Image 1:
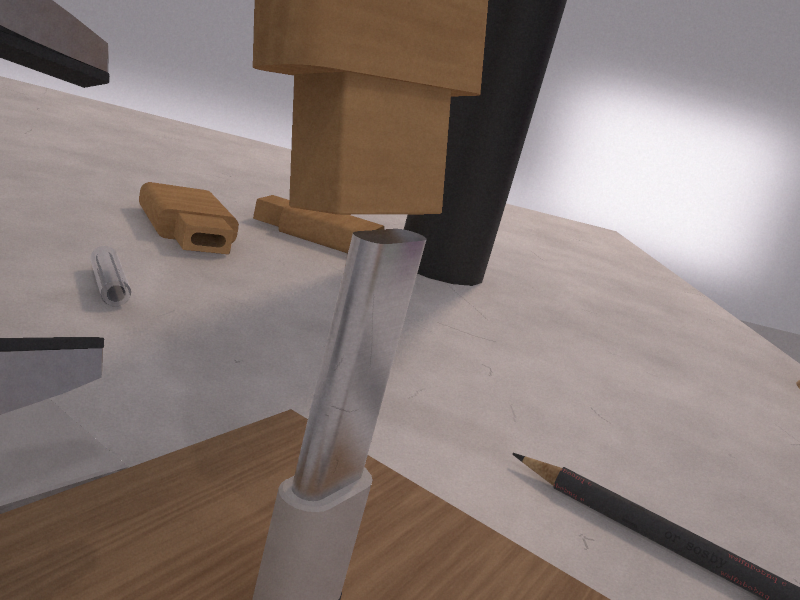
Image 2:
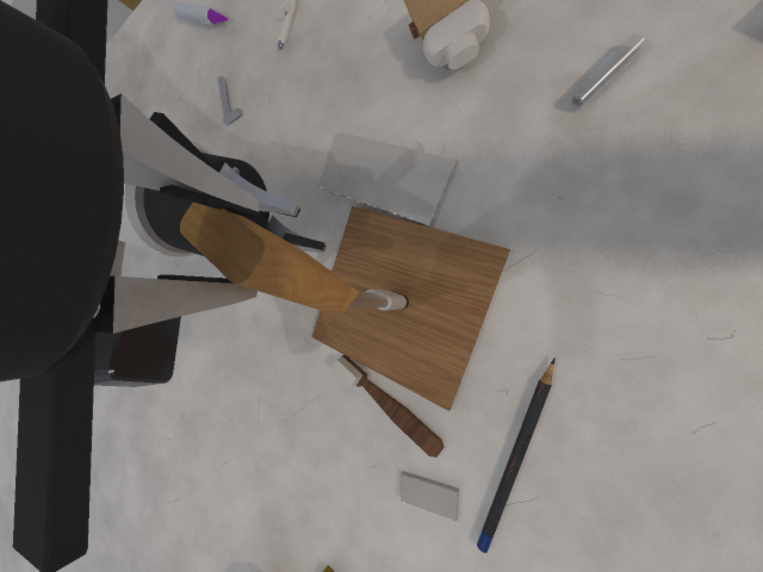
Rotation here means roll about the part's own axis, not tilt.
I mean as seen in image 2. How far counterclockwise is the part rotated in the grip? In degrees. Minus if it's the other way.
-32
